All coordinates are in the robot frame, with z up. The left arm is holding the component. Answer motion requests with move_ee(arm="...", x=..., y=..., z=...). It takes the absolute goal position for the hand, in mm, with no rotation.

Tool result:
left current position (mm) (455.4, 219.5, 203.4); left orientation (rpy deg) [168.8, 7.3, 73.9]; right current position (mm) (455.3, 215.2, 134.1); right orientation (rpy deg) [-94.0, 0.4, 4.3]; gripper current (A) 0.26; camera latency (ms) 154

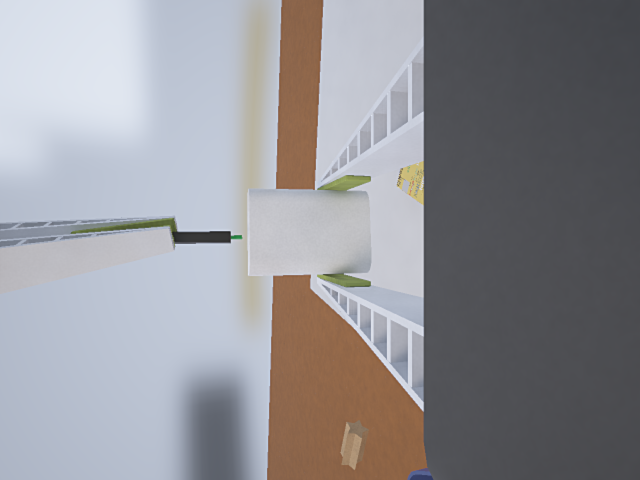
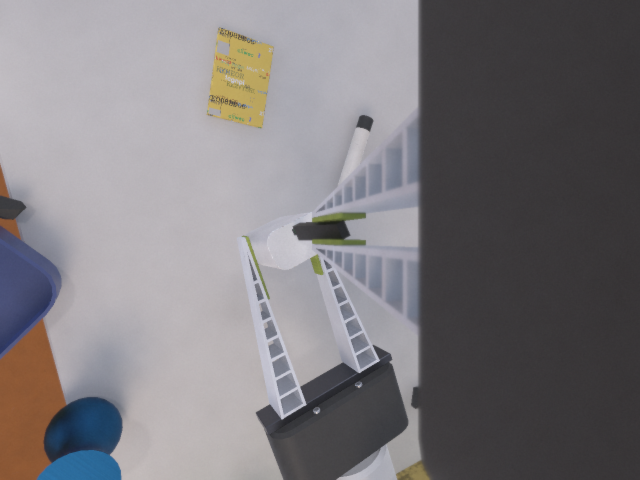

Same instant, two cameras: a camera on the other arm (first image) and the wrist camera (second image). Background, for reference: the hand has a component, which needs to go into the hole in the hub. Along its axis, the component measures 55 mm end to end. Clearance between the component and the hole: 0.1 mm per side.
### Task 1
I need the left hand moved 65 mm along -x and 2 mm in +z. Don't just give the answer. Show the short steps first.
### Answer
Now at (455.4, 219.5, 203.4)
Move by (-65.0, 0.0, 2.0)
x: 455.4 - 65.0 = 390.4
y: 219.5 + 0.0 = 219.5
z: 203.4 + 2.0 = 205.4
=> move_ee(arm="left", x=390.4, y=219.5, z=205.4)
